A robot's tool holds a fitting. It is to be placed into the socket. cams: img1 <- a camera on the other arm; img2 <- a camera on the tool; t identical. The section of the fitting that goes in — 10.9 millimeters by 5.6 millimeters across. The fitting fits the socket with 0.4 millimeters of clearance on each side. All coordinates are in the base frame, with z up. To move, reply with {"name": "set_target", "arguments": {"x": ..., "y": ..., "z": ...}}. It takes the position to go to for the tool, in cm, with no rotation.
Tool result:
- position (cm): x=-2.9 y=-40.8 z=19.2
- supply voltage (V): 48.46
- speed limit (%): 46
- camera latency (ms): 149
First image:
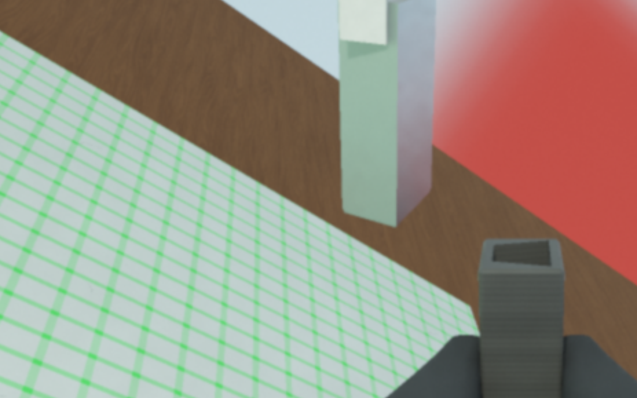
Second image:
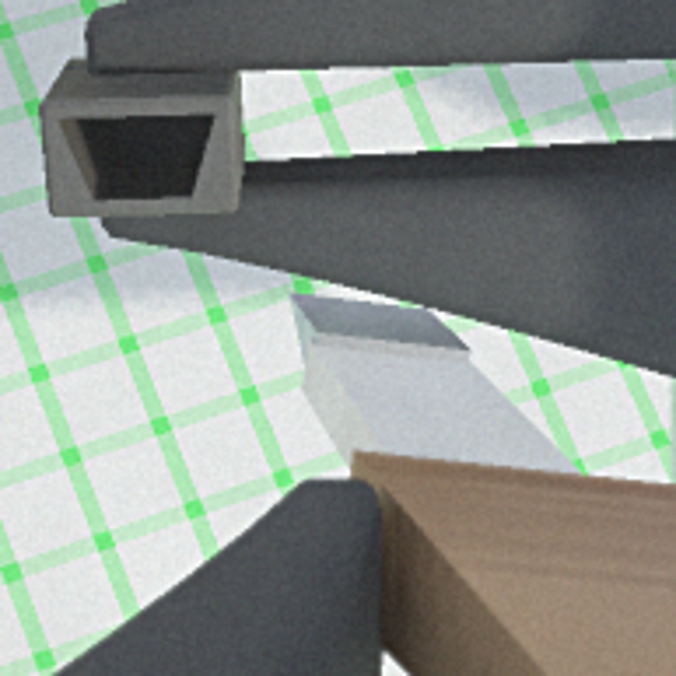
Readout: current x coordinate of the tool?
-2.9 cm
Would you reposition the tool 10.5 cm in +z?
{"name": "set_target", "arguments": {"x": -2.9, "y": -40.8, "z": 29.7}}
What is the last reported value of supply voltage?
48.46 V
